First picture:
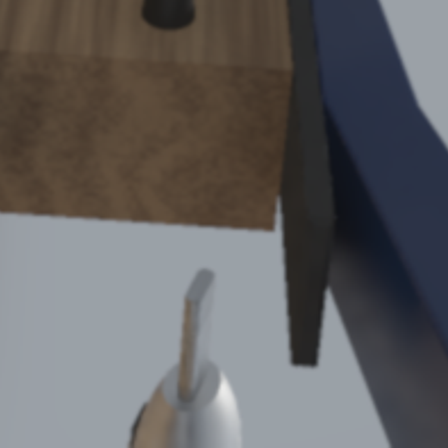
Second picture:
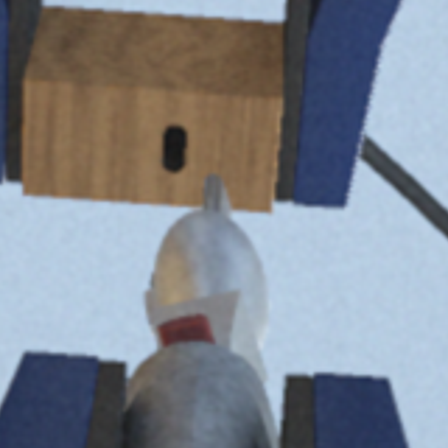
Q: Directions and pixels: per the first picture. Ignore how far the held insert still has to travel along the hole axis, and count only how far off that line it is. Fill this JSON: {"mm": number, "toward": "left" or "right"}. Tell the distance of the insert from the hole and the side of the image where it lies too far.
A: {"mm": 4.5, "toward": "right"}

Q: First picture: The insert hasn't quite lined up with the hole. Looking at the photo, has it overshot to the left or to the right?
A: It has overshot to the right.

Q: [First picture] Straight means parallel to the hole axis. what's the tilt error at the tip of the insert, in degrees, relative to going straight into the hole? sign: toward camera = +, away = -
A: -5°

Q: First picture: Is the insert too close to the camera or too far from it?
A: Too close

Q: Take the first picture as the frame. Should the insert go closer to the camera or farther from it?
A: Farther
